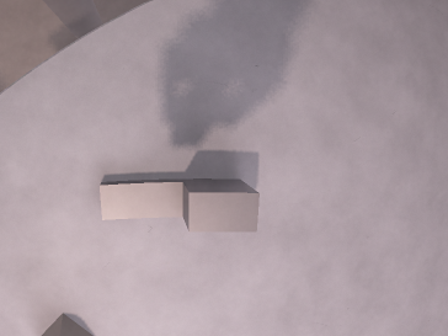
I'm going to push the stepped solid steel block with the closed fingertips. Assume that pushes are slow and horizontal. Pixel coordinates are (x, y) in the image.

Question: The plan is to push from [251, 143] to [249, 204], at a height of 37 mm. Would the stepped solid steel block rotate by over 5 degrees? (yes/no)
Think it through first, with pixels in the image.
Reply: In the image, it goes mostly down.
The center of mass is at [197, 201]. Projected to the push's height, it's at [199, 206].
The push's line passes right of the center of mass.
Pushing down, right of the center of mass, turns it clockwise.
Answer: yes
